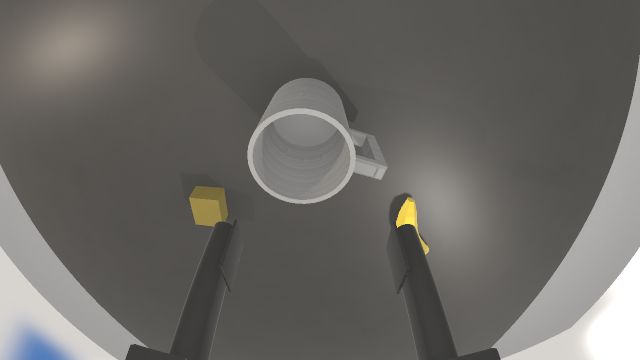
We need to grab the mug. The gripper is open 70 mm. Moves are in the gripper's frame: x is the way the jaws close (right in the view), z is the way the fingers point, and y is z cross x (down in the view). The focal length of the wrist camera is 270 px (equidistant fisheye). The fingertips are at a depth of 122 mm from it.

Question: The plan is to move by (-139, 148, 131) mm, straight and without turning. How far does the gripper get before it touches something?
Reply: All the way

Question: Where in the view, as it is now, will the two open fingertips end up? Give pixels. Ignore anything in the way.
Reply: (179, 238) and (229, 242)

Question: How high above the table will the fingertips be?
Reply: 23 mm
